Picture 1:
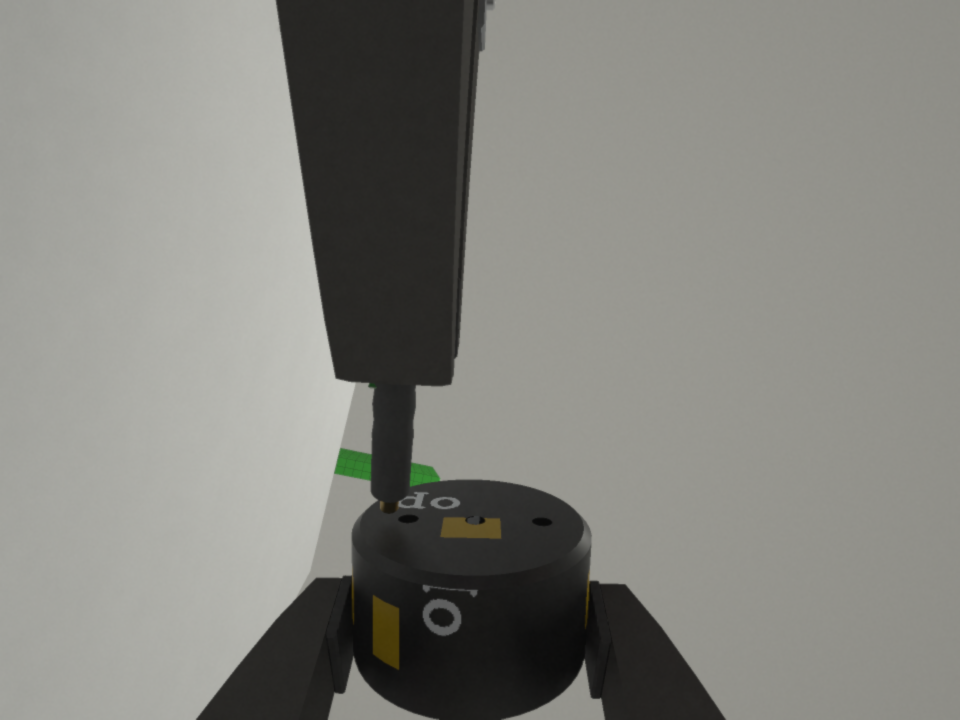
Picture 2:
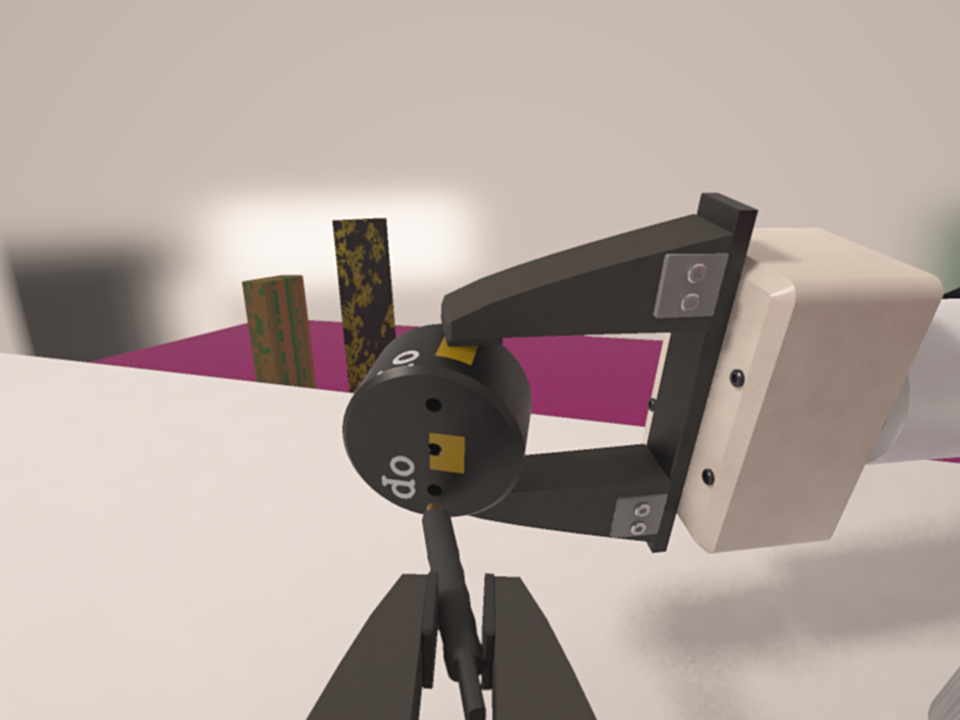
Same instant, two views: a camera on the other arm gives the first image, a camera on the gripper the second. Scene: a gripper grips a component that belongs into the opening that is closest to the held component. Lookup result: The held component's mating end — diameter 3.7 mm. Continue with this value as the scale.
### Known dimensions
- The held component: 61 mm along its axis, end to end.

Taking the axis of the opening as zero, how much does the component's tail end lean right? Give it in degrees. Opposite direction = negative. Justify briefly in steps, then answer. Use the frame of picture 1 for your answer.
Leading end at (389, 507)
20 mm back along its center line: (393, 427)
If it were straight, that would be at (388, 411)
The difference has a component of 4.7 px right
At about 5.29 px/mm, that's 4.7 / 5.29 = 0.9 mm
Its tail end leans asin(0.9 / 20) = 3° that way, so its leading end points left
So: 3
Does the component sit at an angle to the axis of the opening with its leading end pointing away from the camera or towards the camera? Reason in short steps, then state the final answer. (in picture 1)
If it were straight, the component would be seen about 67° from end-on
It's seen about 46° from end-on
Its tail end leans 67 - 46 = 21° towards the camera, so its leading end points away from the camera
So: away
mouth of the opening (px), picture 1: (408, 518)
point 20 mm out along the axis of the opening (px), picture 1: (408, 423)
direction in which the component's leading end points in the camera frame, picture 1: [-0.12, 0.87, 0.49]
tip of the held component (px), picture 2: (434, 507)
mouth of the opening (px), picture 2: (434, 490)
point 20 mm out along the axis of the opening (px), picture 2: (415, 545)
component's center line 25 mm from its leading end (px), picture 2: (447, 574)
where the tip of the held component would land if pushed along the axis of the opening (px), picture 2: (436, 501)
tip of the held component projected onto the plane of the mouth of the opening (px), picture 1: (389, 519)
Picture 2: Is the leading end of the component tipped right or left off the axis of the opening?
left
